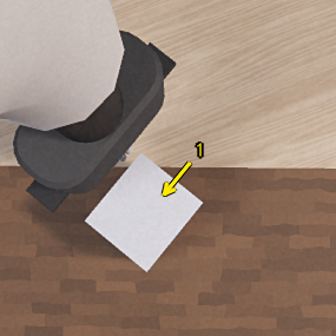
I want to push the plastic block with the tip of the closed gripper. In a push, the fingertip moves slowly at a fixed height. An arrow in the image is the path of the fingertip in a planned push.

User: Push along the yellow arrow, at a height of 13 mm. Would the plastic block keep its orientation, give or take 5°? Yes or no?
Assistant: Yes
